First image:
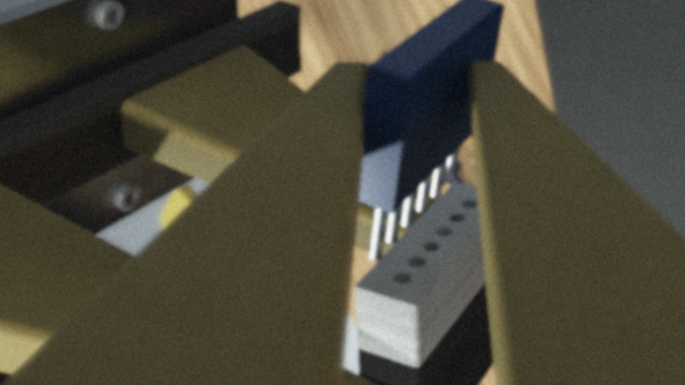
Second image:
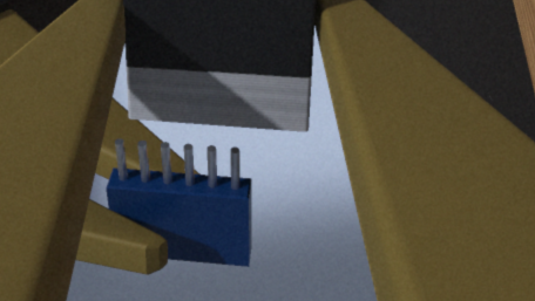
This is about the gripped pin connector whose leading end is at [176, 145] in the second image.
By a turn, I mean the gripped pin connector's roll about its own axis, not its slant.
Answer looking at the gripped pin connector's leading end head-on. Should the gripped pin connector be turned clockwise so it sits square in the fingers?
yes
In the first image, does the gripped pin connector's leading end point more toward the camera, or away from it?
away
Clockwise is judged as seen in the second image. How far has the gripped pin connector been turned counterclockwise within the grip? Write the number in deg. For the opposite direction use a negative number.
27
